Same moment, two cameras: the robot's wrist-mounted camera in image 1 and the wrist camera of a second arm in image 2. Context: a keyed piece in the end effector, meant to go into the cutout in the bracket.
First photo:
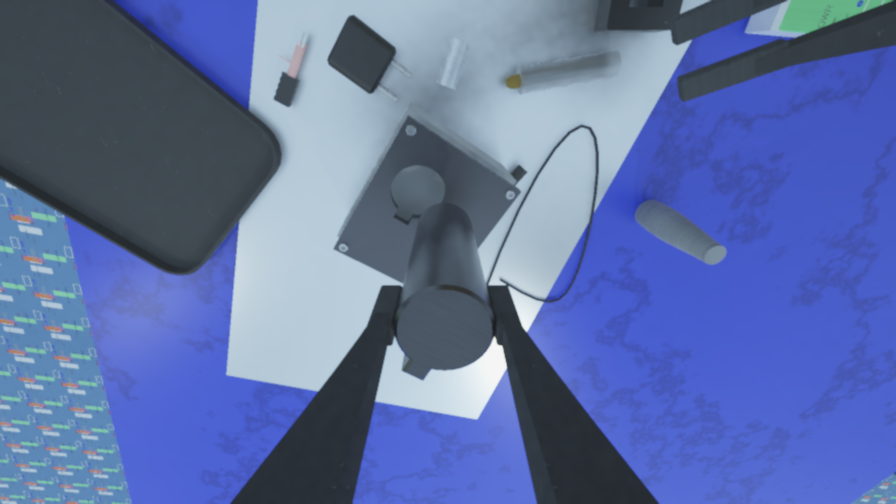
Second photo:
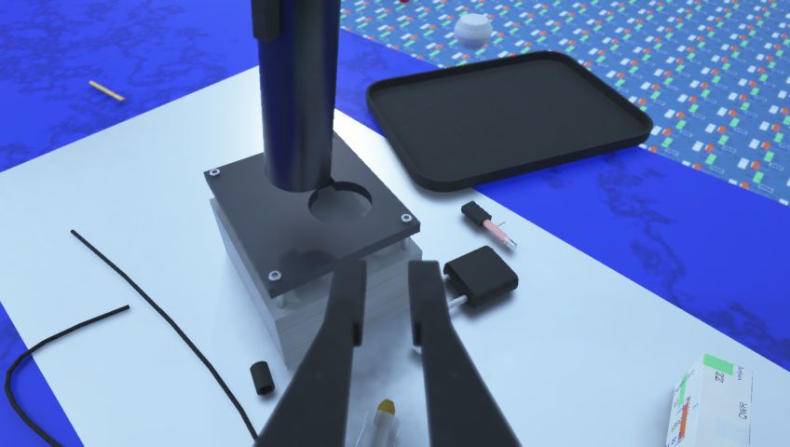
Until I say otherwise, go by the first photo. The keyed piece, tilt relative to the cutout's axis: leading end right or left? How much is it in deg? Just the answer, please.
3 deg right
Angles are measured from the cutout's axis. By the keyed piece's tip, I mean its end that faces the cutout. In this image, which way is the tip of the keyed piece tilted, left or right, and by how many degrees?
Right, 3 degrees
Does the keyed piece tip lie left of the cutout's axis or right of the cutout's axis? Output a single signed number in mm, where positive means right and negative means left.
+14
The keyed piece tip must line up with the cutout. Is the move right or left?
left
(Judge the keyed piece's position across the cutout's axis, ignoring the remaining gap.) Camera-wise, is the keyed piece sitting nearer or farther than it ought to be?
farther
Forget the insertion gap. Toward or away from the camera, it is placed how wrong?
Too far away from the camera
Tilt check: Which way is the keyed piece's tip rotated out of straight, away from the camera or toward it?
The tip is rotated 6° away from the camera.
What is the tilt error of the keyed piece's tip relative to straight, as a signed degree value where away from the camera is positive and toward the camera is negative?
+6°
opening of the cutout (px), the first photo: (418, 193)
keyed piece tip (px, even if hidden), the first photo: (444, 229)
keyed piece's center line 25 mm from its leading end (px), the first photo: (444, 243)
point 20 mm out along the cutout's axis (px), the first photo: (418, 203)
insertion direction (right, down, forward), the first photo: [-0.06, -0.47, 0.88]
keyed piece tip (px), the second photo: (298, 172)
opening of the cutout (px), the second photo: (340, 202)
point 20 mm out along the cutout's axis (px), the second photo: (337, 174)
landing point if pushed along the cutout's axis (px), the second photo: (304, 211)
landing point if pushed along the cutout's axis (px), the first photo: (442, 212)
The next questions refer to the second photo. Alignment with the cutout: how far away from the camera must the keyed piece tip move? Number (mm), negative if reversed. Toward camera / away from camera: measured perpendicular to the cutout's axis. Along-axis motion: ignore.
+5
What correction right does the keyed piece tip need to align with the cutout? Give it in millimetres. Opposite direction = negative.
+20
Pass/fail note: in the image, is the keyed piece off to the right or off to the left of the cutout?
Off to the left
